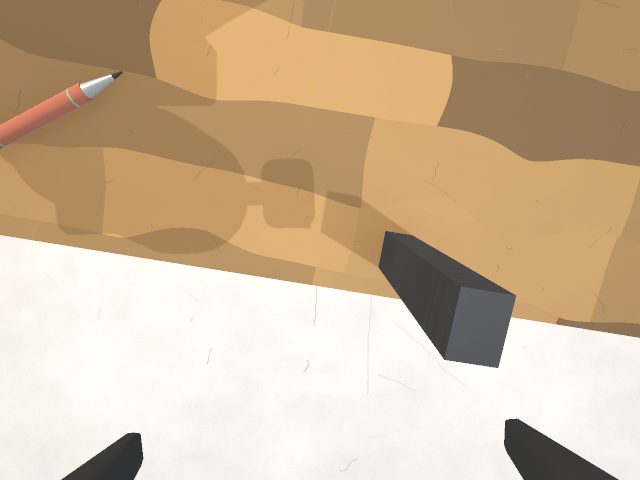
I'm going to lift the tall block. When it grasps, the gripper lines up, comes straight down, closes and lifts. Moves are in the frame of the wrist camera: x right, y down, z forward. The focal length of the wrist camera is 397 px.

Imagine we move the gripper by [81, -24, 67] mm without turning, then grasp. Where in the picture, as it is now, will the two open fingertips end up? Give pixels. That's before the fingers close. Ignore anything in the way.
[437, 290] and [635, 283]

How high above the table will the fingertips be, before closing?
86 mm

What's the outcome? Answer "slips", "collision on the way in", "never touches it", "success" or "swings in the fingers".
collision on the way in

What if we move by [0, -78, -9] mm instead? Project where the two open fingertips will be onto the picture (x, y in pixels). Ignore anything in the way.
[120, 47] and [526, 35]

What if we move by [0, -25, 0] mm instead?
[142, 327] and [504, 314]

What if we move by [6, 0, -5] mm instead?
[163, 460] and [549, 445]

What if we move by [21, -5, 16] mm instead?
[256, 392] and [559, 381]
